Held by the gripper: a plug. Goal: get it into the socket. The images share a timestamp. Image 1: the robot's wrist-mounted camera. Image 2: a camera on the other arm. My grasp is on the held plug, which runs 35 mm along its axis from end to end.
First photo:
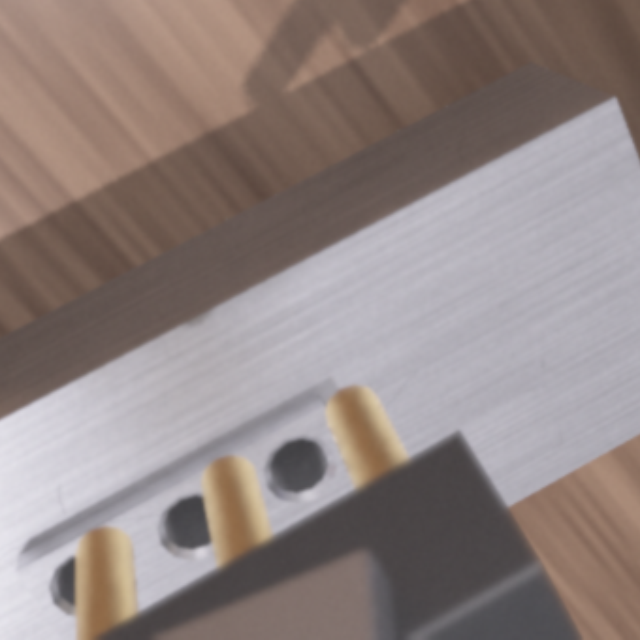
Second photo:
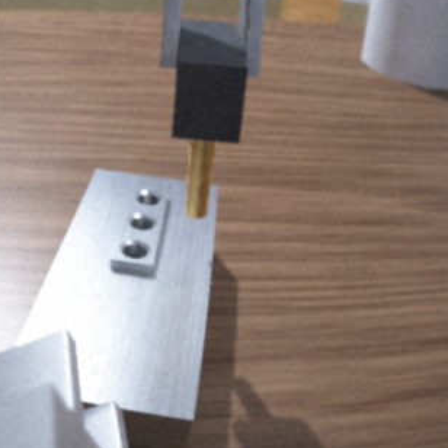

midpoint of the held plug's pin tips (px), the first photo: (229, 480)
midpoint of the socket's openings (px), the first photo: (195, 526)
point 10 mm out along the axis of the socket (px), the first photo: (208, 583)
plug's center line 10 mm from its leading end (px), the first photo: (245, 549)
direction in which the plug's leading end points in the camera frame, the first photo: [-0.20, -0.30, 0.94]
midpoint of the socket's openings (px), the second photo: (142, 221)
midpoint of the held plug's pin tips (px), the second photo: (196, 186)
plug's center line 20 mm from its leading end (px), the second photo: (204, 105)
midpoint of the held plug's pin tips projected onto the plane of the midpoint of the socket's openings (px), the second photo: (187, 244)
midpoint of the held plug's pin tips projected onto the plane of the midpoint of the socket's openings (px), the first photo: (203, 395)
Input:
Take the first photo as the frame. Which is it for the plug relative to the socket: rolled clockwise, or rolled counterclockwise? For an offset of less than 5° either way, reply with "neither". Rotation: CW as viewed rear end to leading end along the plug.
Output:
neither
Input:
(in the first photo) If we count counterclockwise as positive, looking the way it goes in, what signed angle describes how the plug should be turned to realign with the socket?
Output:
-3°
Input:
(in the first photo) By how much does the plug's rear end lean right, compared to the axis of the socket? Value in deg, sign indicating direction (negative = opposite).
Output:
-2
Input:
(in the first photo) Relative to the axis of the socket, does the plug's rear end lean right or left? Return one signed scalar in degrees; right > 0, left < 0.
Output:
-2
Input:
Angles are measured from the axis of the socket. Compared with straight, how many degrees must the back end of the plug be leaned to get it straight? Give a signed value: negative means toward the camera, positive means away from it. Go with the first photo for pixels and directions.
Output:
-2°
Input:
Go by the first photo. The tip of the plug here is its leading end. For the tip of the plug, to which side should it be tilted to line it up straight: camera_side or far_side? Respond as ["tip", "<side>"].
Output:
["tip", "far_side"]
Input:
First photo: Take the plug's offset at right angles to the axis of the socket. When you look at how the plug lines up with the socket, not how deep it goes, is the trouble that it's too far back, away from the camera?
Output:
No
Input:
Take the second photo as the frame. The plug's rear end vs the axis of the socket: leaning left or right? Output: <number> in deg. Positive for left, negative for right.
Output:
1
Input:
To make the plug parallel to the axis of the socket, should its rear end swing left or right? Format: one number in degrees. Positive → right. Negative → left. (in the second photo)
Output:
1
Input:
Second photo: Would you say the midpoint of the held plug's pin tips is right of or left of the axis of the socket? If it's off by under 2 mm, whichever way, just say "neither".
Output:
right
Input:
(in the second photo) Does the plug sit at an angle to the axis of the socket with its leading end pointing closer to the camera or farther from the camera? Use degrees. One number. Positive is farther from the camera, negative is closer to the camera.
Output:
-3
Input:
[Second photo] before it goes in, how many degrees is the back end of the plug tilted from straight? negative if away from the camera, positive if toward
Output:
-3°
